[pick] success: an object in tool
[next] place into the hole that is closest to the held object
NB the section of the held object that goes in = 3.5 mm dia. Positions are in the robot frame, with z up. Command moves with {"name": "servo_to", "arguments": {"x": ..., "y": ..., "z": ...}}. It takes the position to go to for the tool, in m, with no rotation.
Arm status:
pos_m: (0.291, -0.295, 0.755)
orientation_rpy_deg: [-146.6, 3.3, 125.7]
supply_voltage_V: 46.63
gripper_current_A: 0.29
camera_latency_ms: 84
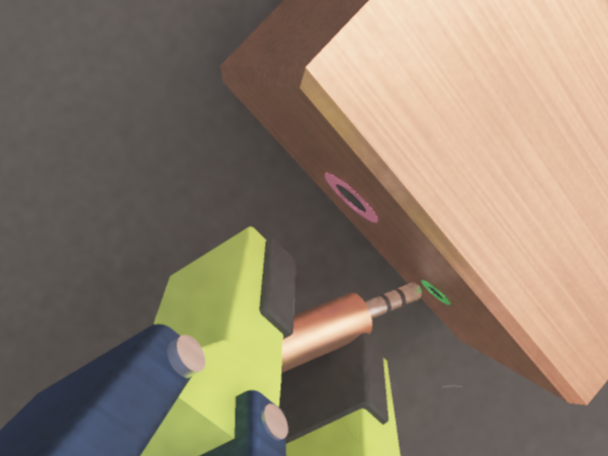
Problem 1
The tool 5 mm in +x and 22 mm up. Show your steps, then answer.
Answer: Now at (0.291, -0.295, 0.755)
Move by (0.005, 0.000, 0.022)
x: 0.291 + 0.005 = 0.296
y: -0.295 + 0.000 = -0.295
z: 0.755 + 0.022 = 0.777
Final answer: {"name": "servo_to", "arguments": {"x": 0.296, "y": -0.295, "z": 0.777}}
